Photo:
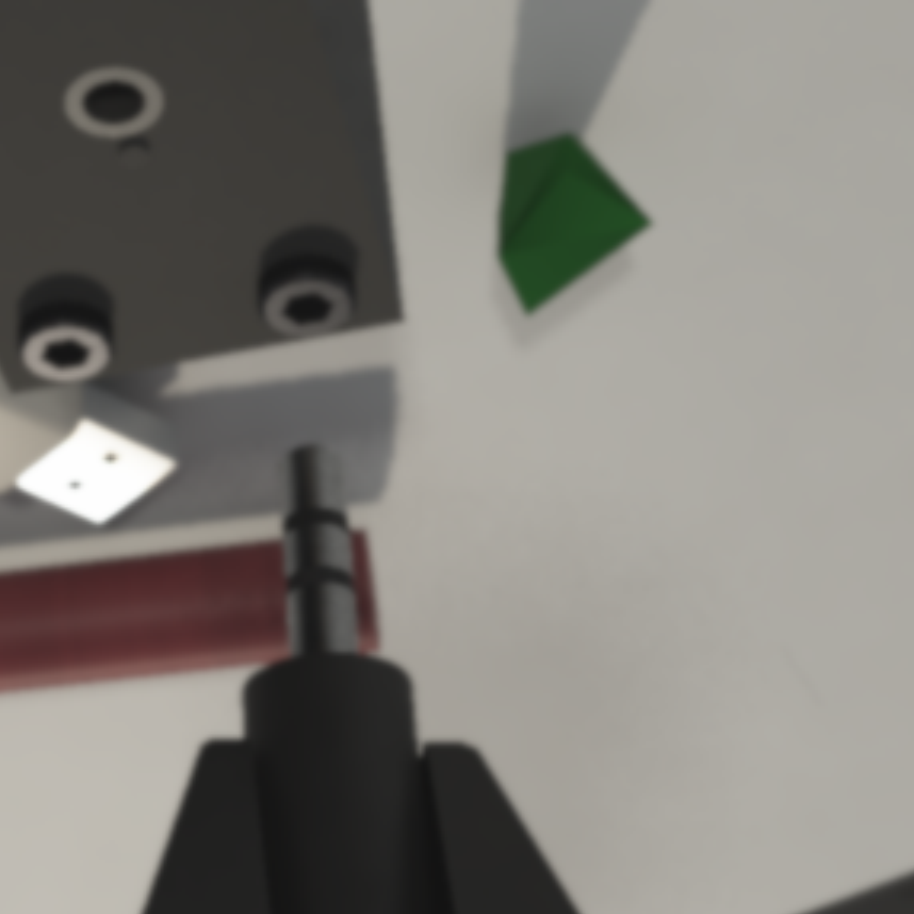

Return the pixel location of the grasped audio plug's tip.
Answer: (310, 456)
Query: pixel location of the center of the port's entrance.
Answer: (113, 102)
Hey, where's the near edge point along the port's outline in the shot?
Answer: (111, 79)
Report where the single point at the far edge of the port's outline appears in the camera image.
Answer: (115, 124)
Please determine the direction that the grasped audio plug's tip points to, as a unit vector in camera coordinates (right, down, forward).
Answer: [0.00, -0.85, 0.52]
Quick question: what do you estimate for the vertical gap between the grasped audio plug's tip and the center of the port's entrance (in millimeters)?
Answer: 27.7 mm
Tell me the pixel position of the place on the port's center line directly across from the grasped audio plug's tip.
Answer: (124, 471)
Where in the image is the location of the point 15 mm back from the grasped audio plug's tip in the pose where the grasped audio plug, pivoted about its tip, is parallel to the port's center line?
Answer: (329, 694)
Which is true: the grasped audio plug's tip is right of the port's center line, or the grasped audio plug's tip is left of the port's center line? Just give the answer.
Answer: right
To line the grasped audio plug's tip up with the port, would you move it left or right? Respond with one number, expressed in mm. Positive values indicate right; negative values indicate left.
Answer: -10.1
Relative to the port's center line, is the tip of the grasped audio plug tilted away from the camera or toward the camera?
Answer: toward
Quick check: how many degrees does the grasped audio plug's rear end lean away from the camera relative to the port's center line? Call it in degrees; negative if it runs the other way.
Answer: 5
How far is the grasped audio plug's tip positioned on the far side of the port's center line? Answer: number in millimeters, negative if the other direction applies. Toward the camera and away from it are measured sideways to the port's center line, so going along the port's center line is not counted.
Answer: -0.5
